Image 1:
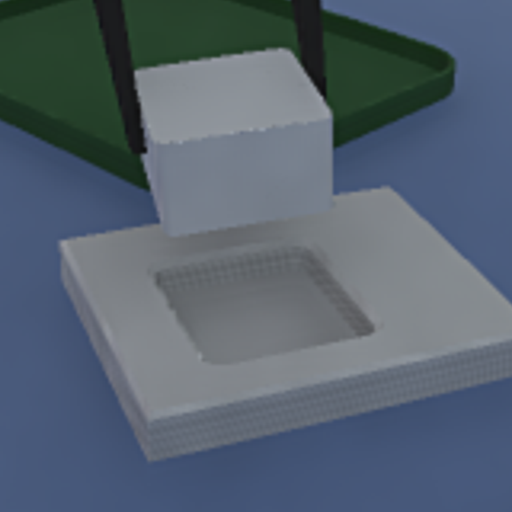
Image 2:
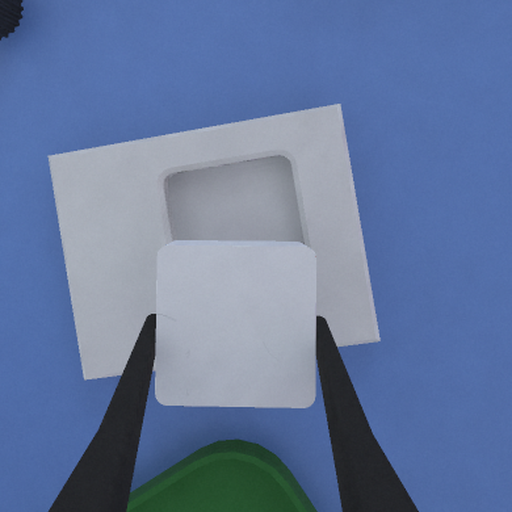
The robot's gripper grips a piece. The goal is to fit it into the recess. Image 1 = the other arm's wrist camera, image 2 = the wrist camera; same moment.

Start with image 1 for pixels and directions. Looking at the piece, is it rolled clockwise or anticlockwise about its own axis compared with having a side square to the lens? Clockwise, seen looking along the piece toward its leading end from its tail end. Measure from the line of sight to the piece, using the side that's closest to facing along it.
anticlockwise
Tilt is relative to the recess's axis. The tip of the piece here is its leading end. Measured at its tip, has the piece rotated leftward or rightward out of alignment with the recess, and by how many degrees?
Rightward, 5°
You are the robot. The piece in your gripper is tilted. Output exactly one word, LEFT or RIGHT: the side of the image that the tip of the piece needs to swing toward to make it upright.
LEFT
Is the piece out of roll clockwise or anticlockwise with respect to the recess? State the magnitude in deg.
clockwise, 10°
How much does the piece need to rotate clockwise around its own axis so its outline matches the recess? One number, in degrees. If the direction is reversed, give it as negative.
-10
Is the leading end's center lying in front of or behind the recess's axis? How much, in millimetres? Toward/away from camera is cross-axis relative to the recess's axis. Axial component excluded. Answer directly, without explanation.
behind, 23.4 mm
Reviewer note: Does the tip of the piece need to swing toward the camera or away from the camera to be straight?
The tip needs to swing 4° toward the camera.
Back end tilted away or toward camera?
toward
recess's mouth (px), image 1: (262, 295)
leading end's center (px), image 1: (233, 180)
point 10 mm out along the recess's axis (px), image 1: (264, 263)
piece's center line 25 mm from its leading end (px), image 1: (227, 99)
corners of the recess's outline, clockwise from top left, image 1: (150, 265), (305, 238), (381, 327), (210, 363)
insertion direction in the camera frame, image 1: [0.02, 0.80, 0.60]
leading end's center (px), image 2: (236, 310)
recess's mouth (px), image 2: (234, 229)
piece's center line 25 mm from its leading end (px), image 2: (235, 324)
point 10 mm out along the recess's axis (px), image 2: (231, 231)
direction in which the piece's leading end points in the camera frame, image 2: [0.03, 0.04, 1.00]
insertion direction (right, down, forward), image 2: [0.13, -0.01, 0.99]
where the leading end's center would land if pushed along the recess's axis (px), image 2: (243, 298)
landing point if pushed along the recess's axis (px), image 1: (231, 248)
